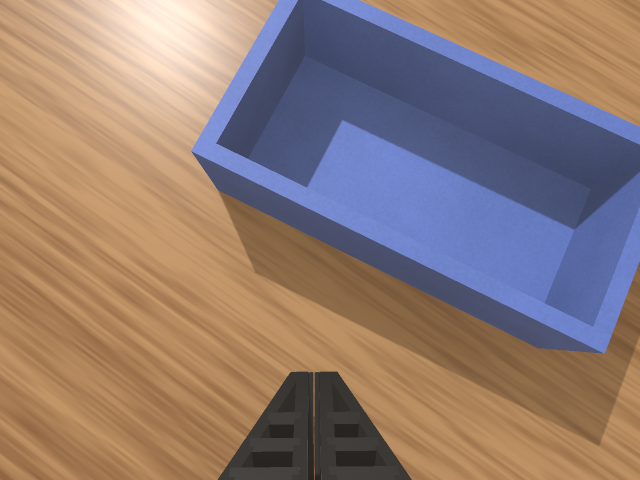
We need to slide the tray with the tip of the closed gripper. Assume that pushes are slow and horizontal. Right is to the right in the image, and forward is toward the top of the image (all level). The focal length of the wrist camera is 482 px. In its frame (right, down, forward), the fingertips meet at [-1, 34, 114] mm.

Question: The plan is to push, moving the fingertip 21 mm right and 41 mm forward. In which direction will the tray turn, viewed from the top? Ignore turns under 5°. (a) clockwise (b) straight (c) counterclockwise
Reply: b

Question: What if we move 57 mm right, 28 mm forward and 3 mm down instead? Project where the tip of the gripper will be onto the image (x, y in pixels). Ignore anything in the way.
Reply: [536, 268]
